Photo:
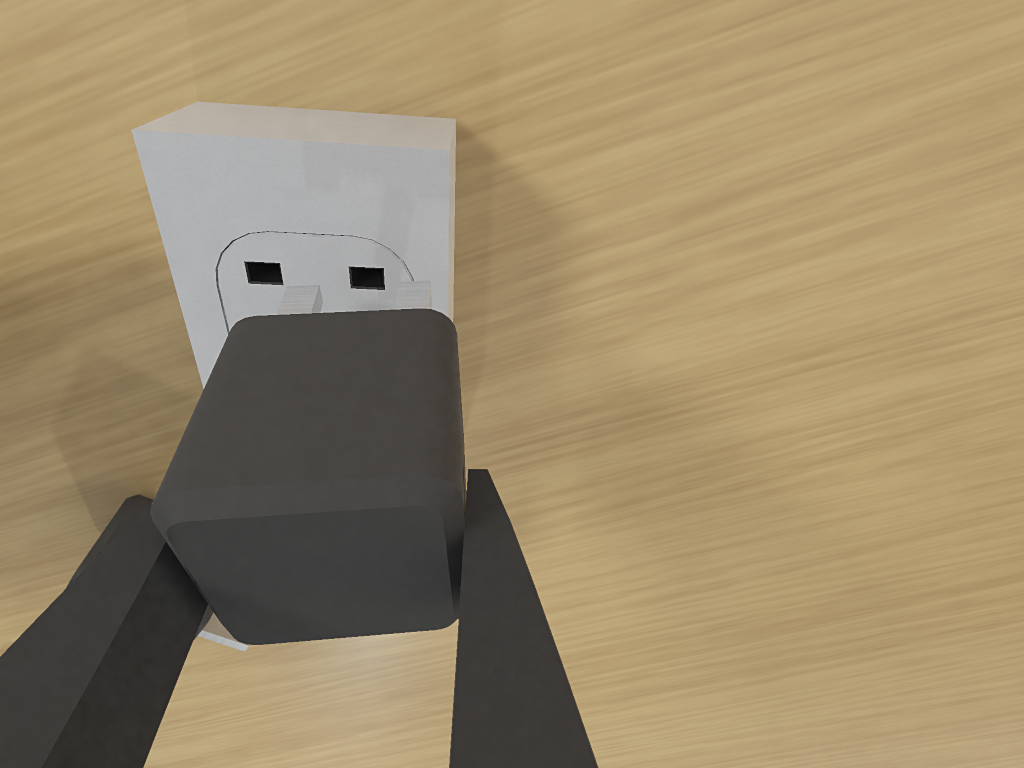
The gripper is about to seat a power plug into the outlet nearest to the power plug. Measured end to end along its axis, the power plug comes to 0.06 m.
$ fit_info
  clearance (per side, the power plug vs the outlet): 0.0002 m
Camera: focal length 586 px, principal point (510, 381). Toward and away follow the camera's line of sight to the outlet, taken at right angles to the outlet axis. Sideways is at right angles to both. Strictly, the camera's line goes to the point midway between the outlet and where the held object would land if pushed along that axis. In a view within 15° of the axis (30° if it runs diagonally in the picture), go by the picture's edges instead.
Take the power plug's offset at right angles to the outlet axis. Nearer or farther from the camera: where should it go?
farther

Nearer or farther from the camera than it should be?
nearer

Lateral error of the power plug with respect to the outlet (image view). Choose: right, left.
Right

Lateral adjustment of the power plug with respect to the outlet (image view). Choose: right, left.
Left

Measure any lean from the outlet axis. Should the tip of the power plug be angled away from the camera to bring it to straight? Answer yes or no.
yes

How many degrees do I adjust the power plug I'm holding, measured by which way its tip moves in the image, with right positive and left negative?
6.1°

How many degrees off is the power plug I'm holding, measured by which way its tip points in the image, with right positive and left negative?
-6.1°

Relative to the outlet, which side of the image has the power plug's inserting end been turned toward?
Left

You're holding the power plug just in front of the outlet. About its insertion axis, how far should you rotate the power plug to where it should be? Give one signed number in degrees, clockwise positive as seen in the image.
+3.9°
